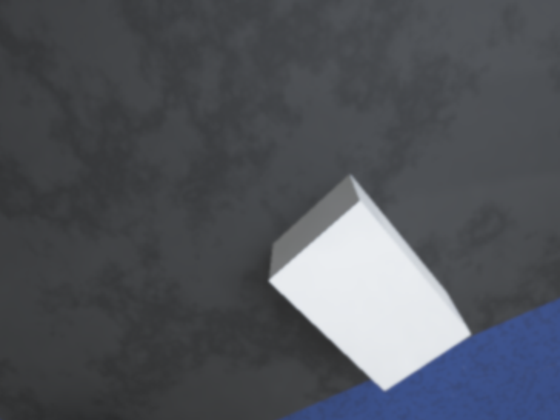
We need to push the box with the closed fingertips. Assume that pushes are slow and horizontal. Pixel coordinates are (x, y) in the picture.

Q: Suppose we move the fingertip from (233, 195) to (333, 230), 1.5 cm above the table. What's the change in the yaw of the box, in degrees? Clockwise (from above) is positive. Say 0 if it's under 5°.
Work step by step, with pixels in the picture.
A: In the picture, it goes mostly right.
The center of mass is at (368, 287). Projected to the push's height, it's at (366, 280).
The push's line passes above the center of mass.
Pushing right, above the center of mass, turns it clockwise.
Answer: 16
